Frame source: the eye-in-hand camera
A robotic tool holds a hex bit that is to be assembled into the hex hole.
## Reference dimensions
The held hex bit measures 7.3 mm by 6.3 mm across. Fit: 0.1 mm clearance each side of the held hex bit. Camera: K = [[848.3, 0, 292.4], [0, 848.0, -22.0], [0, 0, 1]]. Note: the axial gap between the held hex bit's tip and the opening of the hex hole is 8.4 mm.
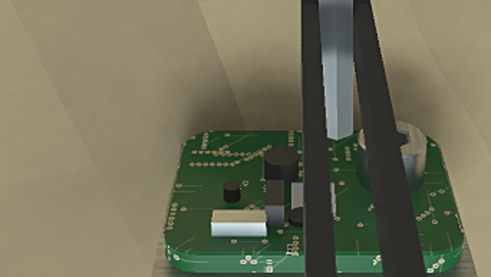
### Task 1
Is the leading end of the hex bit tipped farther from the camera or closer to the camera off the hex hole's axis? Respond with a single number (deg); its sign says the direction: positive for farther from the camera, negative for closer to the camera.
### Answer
1

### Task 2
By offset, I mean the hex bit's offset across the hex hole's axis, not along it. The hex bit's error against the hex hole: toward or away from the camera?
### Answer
Toward

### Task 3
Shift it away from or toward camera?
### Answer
Away

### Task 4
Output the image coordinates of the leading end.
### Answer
[336, 131]

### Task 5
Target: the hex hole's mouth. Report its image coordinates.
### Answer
[392, 137]

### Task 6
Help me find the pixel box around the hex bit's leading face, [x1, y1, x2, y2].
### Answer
[322, 123, 350, 139]

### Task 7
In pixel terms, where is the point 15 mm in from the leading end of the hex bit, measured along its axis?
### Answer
[335, 64]

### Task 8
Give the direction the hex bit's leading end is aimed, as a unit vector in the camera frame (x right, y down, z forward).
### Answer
[0.02, 0.92, 0.39]

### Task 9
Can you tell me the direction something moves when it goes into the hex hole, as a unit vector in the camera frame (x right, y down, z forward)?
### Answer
[0.00, 0.93, 0.37]

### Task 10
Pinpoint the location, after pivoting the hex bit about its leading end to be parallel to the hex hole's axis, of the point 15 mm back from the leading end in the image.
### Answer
[337, 64]

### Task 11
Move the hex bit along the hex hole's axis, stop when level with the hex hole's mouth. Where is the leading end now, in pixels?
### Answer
[335, 167]
